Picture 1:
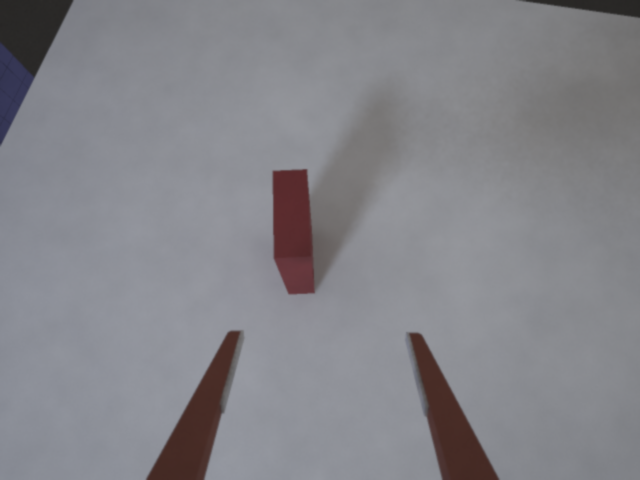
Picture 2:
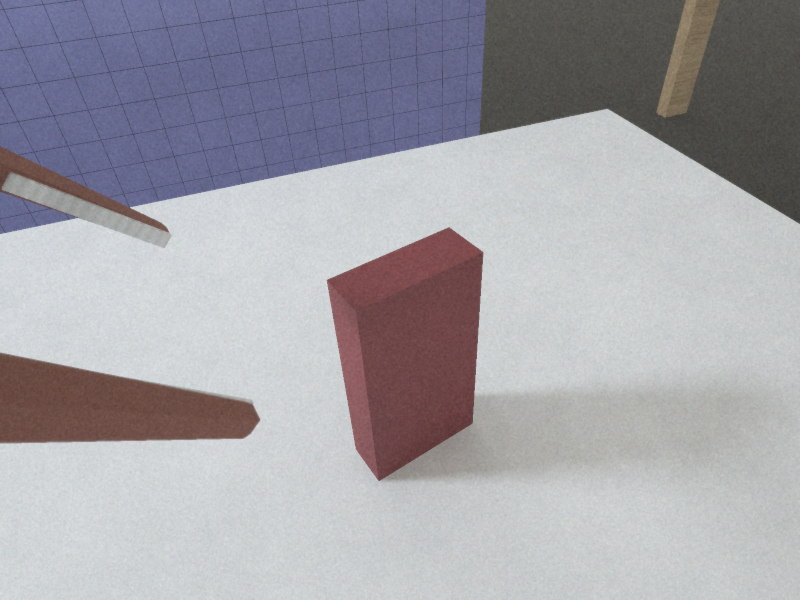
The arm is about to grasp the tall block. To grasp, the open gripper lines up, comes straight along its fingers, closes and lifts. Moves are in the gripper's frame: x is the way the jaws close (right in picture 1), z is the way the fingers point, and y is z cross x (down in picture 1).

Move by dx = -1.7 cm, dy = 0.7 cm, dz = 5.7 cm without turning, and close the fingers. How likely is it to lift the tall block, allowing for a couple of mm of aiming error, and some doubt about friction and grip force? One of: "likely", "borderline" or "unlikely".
unlikely

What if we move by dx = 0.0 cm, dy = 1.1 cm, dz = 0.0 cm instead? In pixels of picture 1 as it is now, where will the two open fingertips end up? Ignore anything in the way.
[246, 354] and [402, 356]

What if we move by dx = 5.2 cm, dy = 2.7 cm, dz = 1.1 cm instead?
[369, 368] and [513, 369]

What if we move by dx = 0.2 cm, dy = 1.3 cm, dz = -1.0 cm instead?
[247, 376] and [412, 379]

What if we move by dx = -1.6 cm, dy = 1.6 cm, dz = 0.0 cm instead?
[208, 363] and [363, 365]

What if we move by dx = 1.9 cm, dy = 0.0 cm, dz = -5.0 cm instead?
[279, 445] and [500, 449]

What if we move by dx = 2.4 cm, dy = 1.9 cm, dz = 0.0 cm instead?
[305, 370] and [459, 372]

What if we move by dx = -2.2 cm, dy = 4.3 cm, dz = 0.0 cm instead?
[201, 411] and [345, 413]

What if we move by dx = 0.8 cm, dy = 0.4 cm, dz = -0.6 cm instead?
[262, 352] and [427, 354]
